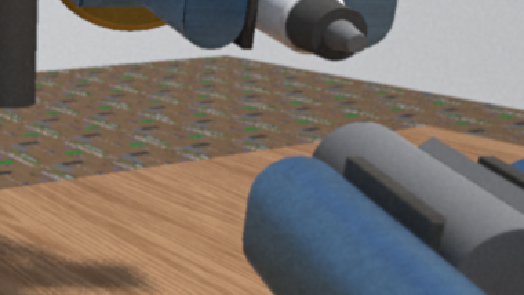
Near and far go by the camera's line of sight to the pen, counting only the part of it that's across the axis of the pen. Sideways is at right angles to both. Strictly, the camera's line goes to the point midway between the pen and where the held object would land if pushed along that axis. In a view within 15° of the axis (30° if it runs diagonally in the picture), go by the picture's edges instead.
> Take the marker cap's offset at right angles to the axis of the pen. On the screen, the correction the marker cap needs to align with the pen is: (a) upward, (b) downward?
(a) upward
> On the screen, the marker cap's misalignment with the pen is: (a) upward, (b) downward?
(b) downward
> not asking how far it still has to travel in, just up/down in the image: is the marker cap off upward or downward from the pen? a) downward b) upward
a
